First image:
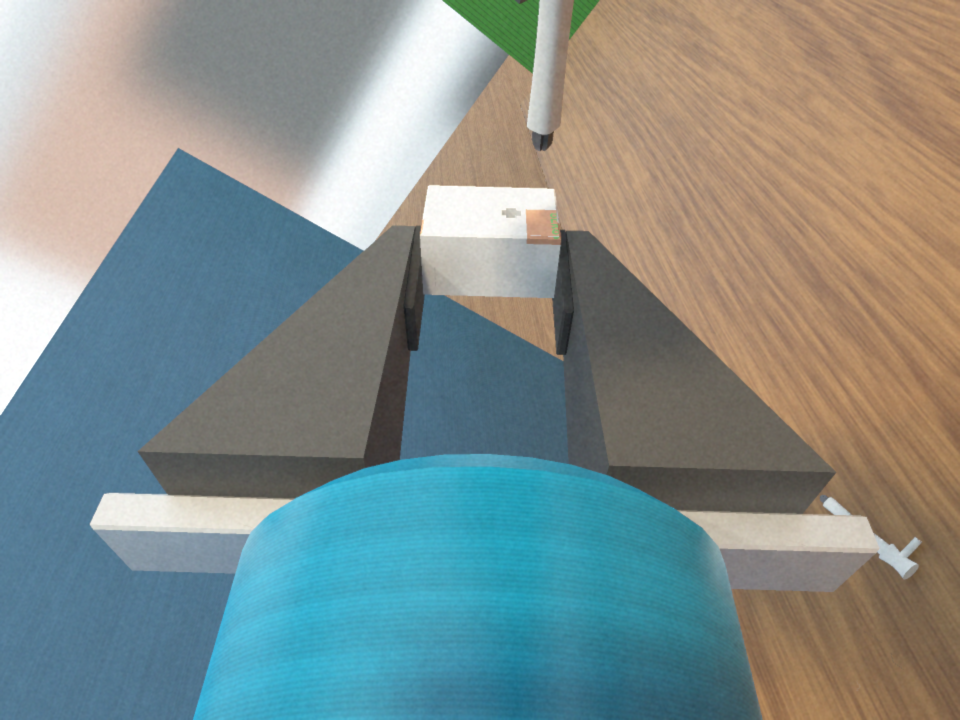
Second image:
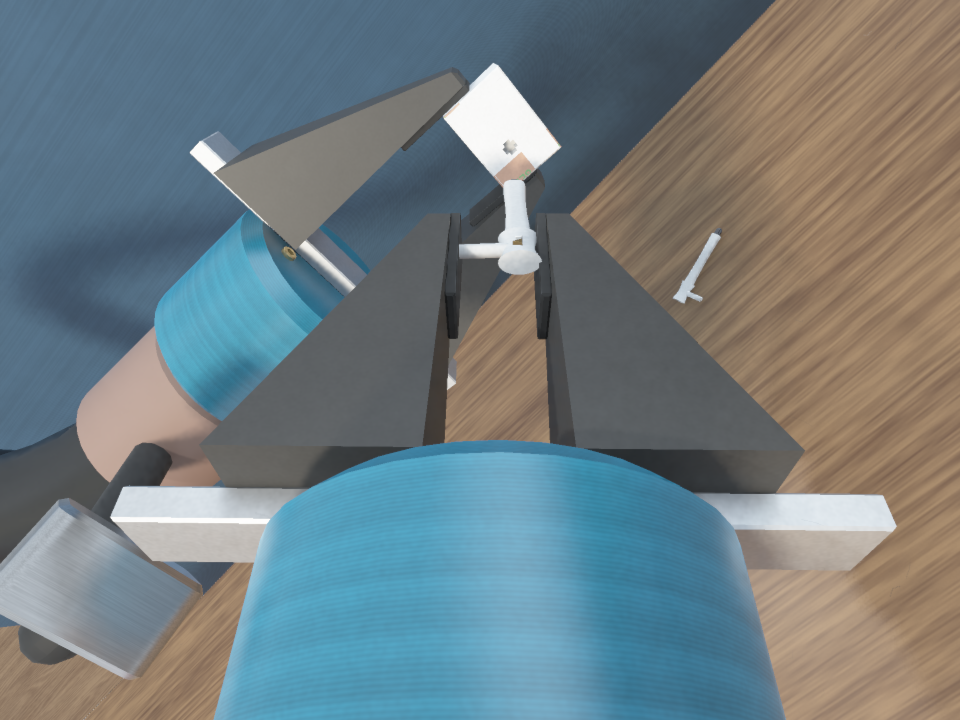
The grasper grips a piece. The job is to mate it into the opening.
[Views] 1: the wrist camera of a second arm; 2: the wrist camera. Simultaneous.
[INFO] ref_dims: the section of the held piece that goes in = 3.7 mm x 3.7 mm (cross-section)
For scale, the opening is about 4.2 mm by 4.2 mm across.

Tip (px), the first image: (541, 147)
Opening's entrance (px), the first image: (511, 213)
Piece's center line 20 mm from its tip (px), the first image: (552, 43)
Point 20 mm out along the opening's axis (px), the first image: (516, 123)
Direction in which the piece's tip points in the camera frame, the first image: [-0.02, 0.63, 0.78]
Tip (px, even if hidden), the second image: (513, 184)
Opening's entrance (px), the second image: (510, 147)
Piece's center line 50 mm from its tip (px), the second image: (519, 255)
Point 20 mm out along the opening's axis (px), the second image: (518, 159)
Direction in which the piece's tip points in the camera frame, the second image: [0.02, -0.54, 0.84]
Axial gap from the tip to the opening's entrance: 18 mm
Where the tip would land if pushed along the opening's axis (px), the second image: (507, 171)
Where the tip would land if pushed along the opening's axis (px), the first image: (534, 226)

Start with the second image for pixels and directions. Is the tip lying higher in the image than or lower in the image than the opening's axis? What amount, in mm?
Lower, 7 mm

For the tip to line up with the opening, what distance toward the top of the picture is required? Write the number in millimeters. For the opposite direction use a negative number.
7

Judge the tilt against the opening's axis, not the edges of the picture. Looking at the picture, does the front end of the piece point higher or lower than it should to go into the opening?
higher

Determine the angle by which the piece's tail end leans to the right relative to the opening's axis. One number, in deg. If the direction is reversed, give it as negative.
-5

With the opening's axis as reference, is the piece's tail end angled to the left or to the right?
Left

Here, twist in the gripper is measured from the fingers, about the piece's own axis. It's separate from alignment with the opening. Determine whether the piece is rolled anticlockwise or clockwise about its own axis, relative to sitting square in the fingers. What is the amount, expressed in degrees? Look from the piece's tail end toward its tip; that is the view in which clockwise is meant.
Anticlockwise, 2°
